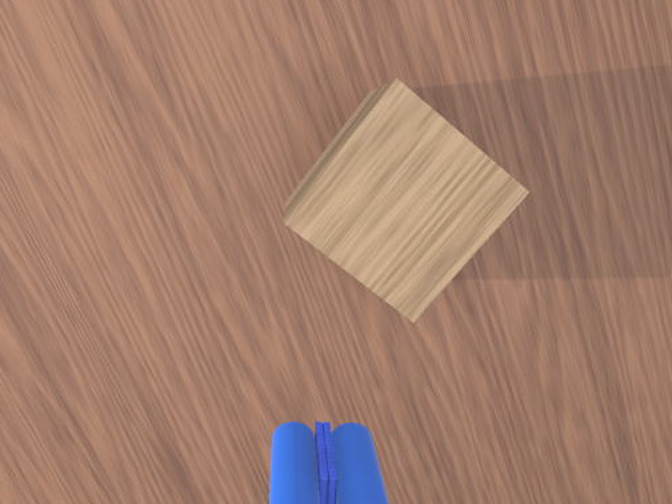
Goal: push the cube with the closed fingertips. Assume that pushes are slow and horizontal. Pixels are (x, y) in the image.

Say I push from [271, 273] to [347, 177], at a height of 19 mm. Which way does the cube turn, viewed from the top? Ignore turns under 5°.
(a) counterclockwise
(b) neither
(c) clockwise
c

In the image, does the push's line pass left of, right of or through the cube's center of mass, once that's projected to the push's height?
Left of it

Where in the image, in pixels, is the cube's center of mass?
[389, 198]

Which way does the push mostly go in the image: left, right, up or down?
up
